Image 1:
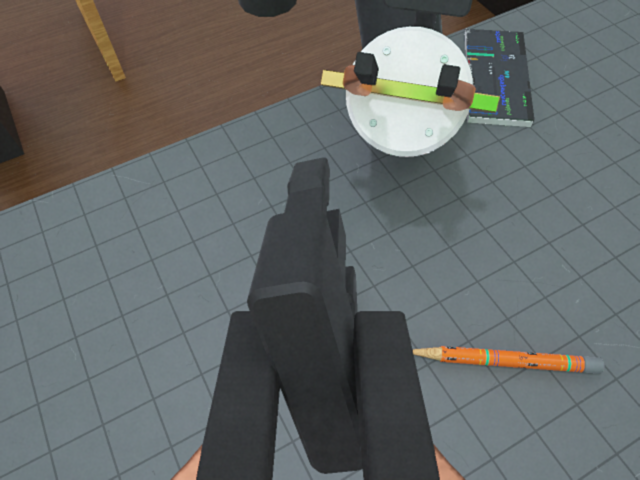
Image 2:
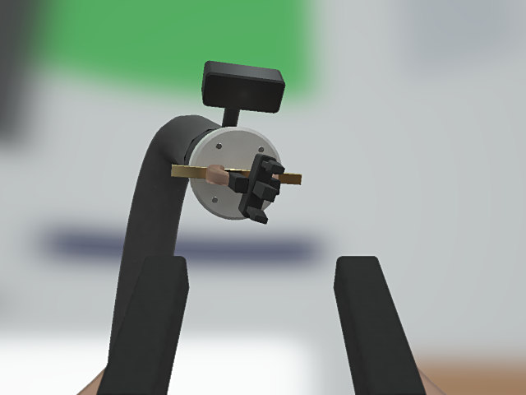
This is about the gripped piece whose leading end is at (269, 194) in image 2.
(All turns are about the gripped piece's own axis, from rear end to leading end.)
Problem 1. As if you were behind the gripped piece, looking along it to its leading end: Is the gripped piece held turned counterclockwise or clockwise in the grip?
Counterclockwise
